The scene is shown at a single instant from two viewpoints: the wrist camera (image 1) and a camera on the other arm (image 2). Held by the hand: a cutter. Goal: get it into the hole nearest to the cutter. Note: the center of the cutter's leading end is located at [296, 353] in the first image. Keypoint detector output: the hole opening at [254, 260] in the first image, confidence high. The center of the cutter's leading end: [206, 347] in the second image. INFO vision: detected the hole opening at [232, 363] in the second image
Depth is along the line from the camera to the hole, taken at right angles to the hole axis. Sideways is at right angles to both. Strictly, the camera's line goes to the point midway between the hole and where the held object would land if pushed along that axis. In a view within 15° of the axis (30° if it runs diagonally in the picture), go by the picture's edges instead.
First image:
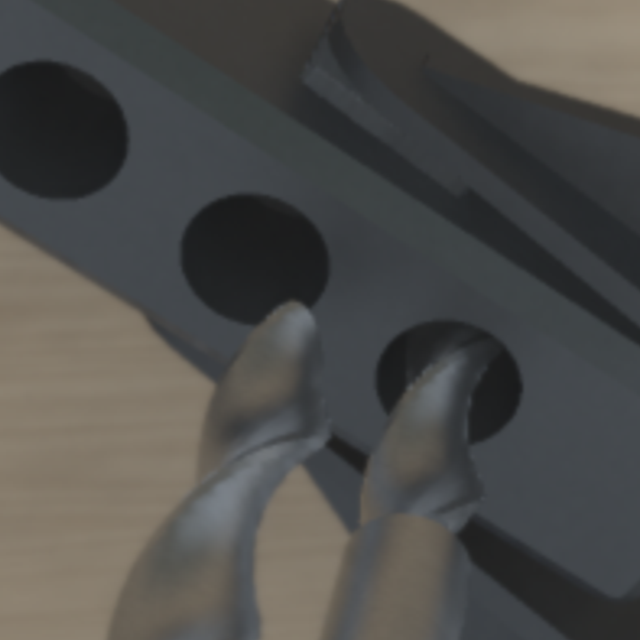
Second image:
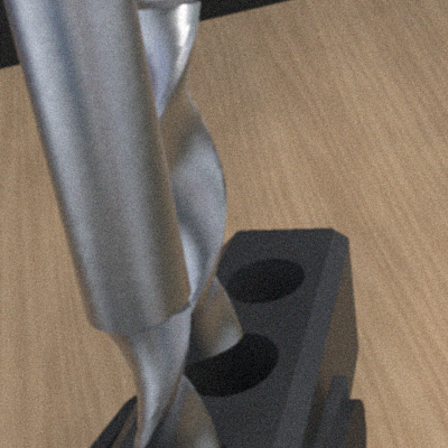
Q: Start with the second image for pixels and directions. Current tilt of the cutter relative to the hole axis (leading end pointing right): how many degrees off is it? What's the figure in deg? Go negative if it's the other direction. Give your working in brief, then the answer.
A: Leading end at [206, 347]
30 mm back along its center line: [170, 107]
If it were straight, that would be at [161, 110]
The difference has a component of 9.0 px right
At about 10.42 px/mm, that's 9.0 / 10.42 = 0.9 mm
Its back end leans asin(0.9 / 30) = 2° that way, so its leading end points left
So: -2

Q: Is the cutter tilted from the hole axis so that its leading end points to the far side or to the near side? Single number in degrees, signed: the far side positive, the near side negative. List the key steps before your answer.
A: If it were straight, the cutter would be seen about 53° from end-on
It's seen about 54° from end-on
Its back end leans 54 - 53 = 1° to the far side, so its leading end points to the near side
So: -1

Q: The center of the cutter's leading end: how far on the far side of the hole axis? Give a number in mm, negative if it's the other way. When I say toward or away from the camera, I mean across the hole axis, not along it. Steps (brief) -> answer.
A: The second image: leading end at [206, 347], hole at [232, 363]
The first image: leading end at [296, 353], hole at [254, 260]
Let g be the gap along the axis, d the offset away from the second image's camera, and s the offset to the right in the second image
s ≈ -2.6 mm
In the second image it looks 2.5 mm out along the axis: 0.78 g + 0.62 d + 0.01 s = 2.5
In the first image it looks 5.7 mm across the axis (right is positive): -0.98 d - 0.2 s = 5.7
Solving: g = 7.4 mm, d = -5.3 mm
So: -5.3

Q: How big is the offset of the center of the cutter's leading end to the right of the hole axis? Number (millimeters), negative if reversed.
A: -2.6

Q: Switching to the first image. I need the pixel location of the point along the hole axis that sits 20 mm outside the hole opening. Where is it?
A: [192, 402]

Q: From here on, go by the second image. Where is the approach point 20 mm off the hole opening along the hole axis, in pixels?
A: [208, 228]

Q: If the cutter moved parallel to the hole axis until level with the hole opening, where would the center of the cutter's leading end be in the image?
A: [215, 396]

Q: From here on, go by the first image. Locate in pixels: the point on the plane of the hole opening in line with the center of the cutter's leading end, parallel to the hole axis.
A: [314, 303]
